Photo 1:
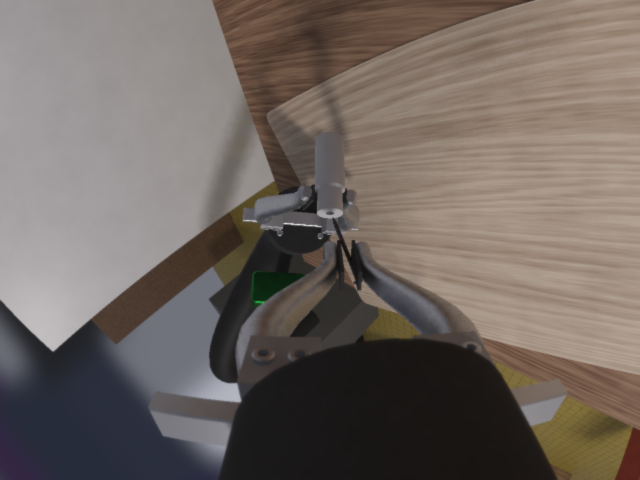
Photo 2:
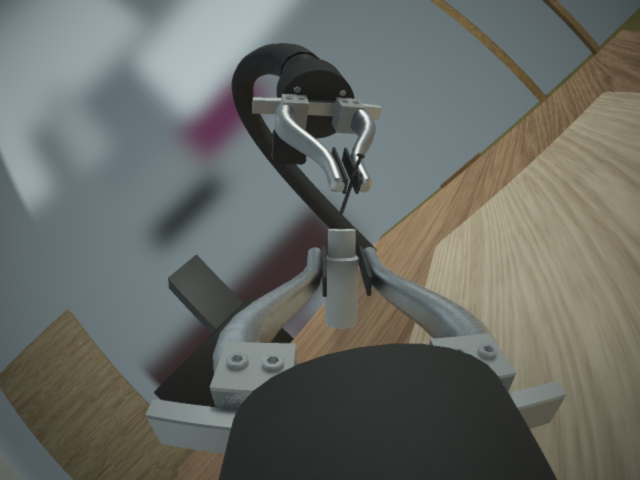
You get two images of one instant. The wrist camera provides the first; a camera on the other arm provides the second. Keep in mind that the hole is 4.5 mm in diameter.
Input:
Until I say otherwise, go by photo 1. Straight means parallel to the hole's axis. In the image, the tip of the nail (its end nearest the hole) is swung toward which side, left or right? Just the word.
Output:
left
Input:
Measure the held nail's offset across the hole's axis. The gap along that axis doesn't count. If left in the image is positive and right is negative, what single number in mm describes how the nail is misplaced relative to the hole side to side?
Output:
-1.3 mm
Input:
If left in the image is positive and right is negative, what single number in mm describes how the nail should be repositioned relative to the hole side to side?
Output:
+1.3 mm
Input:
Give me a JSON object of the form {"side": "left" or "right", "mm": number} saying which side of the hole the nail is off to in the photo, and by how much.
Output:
{"side": "right", "mm": 1.3}
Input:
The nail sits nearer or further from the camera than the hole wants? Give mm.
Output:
Nearer, 7.6 mm.
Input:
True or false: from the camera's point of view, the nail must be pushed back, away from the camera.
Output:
True
